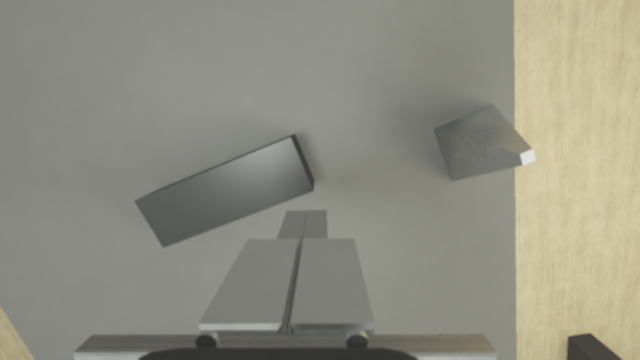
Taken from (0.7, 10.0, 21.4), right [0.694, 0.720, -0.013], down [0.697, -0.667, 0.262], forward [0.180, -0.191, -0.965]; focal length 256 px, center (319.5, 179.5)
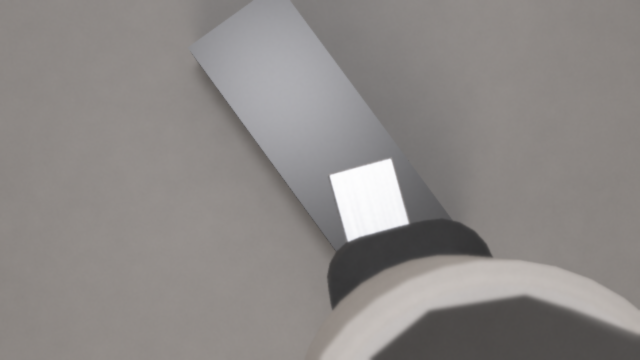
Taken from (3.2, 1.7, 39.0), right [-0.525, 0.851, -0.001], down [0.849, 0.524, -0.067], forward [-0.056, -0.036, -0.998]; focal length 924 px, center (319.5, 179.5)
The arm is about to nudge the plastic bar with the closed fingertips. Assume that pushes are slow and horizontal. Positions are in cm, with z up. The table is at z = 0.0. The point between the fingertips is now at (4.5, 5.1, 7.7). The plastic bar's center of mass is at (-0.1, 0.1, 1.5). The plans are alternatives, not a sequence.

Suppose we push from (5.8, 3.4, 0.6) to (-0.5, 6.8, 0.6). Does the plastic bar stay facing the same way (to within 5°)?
No

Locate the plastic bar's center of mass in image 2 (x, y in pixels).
(330, 153)

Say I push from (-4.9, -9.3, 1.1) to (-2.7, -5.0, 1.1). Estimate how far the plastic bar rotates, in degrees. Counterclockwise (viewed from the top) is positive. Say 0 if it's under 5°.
0

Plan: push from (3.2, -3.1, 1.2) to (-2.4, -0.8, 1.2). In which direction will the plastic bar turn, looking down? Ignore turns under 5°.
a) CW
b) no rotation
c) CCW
a

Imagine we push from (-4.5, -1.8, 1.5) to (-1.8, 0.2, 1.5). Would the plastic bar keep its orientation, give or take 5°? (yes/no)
yes

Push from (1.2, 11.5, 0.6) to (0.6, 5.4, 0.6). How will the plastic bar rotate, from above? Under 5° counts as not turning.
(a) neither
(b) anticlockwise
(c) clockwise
a

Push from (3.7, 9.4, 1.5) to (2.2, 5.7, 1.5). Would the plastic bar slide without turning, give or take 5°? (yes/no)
yes

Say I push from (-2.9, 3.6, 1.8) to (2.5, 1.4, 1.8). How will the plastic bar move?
It slides, and turns clockwise by about 35° (seen from above).
